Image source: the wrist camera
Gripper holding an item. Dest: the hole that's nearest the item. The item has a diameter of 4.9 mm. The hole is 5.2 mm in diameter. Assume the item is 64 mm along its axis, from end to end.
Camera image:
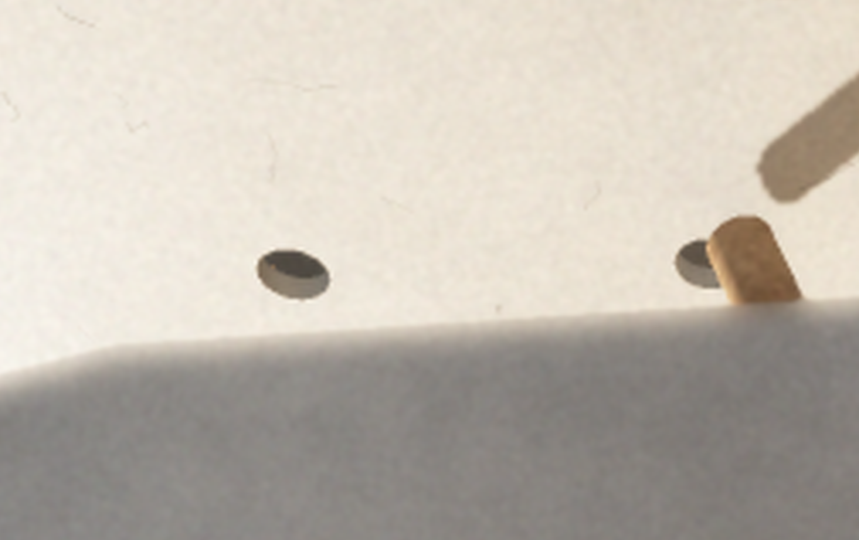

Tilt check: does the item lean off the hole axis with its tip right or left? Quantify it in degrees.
Left, 18°
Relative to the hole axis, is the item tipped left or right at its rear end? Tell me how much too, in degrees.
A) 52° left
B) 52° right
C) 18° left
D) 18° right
D
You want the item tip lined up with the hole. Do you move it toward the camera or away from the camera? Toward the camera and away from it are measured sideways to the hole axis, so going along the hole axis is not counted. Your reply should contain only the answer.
Away
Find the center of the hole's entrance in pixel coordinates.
(709, 264)
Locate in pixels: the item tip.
(737, 238)
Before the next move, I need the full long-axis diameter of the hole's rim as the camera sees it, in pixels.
70 px
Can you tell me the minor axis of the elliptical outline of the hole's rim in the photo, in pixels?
50 px
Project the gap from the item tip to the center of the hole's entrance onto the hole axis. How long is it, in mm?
2 mm
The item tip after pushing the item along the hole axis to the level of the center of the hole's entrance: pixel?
(737, 216)
